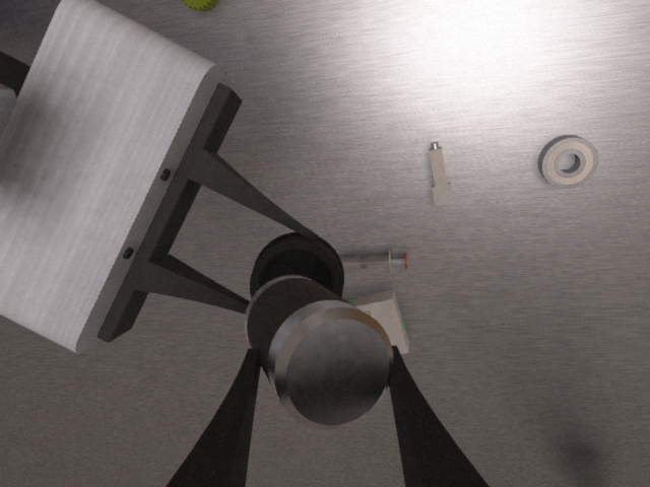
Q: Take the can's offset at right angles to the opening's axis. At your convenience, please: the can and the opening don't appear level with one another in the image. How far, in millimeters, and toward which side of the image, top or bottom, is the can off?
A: Toward the top, 1 mm

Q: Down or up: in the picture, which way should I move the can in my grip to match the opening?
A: down

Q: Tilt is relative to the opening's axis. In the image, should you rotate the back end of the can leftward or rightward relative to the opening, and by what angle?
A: Leftward, 18°
